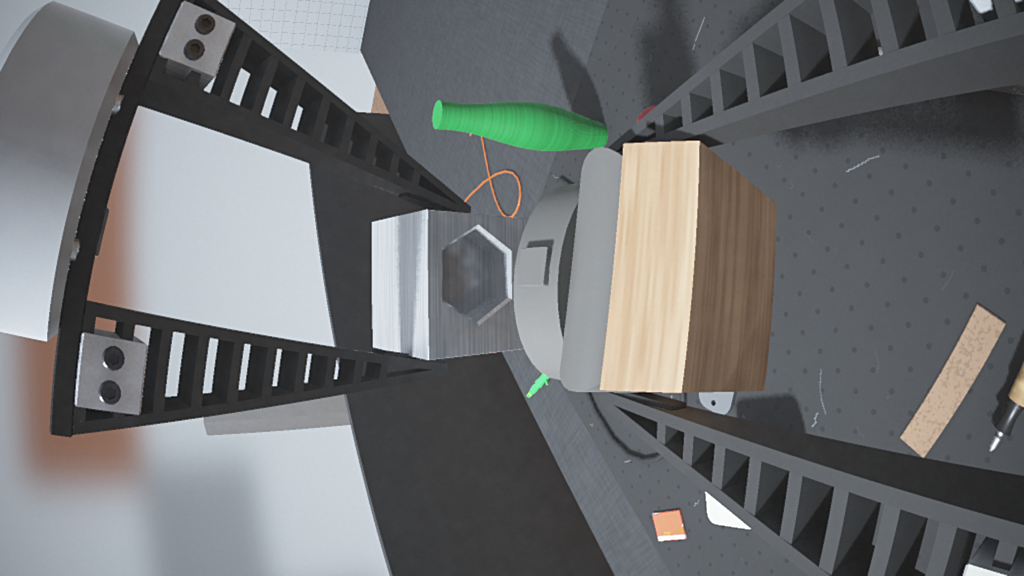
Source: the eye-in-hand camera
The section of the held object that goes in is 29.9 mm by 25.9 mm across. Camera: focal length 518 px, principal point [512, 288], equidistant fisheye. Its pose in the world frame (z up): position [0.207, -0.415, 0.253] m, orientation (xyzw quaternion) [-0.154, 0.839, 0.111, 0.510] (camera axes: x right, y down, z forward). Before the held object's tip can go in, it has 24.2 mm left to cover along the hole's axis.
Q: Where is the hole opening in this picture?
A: [478, 275]
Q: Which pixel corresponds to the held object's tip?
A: [542, 281]
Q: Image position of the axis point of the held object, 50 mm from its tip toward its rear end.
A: [682, 281]
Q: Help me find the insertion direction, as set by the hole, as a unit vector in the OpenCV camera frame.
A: [-0.65, -0.01, 0.76]
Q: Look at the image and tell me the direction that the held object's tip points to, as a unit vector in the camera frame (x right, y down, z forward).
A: [-0.65, -0.01, 0.76]
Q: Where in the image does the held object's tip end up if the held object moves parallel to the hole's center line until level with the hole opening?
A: [493, 281]
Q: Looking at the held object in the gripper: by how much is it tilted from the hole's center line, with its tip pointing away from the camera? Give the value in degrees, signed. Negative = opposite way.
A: 0
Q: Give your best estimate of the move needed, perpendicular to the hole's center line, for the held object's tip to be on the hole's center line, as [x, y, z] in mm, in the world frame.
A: [-0.5, -2.8, 6.2]
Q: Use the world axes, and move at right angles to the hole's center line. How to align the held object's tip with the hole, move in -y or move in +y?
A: -y
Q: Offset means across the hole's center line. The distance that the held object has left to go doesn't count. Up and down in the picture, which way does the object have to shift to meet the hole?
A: Up
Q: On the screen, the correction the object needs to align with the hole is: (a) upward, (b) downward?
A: (a) upward
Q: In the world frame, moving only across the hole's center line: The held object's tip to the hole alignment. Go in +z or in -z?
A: +z
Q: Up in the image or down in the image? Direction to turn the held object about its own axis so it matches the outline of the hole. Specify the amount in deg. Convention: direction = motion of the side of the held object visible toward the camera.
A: down, 10°
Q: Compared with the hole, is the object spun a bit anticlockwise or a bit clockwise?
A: clockwise
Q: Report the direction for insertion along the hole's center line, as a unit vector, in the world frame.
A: [0.91, 0.35, 0.24]
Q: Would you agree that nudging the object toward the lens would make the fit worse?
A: No
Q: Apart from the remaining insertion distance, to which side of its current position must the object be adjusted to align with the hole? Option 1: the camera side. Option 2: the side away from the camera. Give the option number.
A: 1
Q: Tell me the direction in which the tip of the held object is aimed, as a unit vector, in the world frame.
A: [0.91, 0.35, 0.24]
